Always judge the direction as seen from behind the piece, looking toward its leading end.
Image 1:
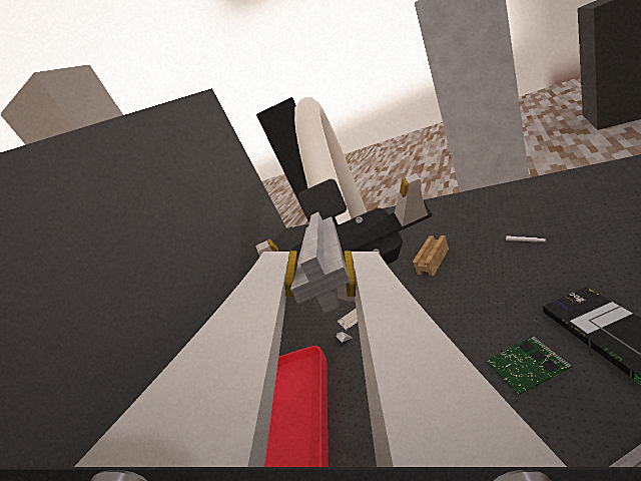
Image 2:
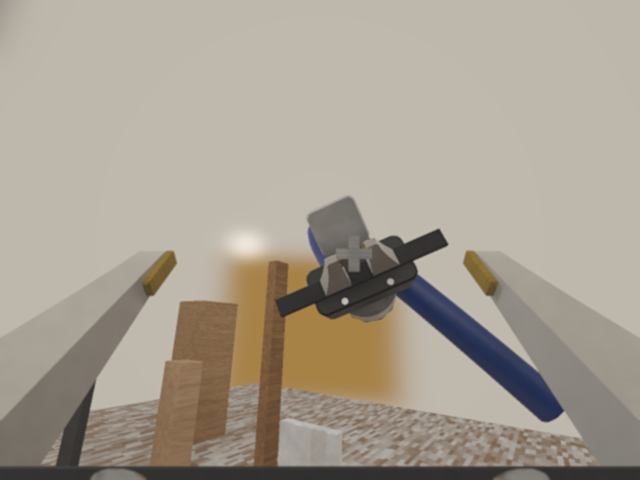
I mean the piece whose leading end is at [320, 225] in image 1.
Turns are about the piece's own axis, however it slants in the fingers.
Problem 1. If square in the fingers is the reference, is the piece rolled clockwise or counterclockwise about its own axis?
Counterclockwise
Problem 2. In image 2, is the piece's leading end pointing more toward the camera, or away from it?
Toward
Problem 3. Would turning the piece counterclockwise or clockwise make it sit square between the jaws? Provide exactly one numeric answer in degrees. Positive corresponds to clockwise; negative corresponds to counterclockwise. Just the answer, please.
24.2
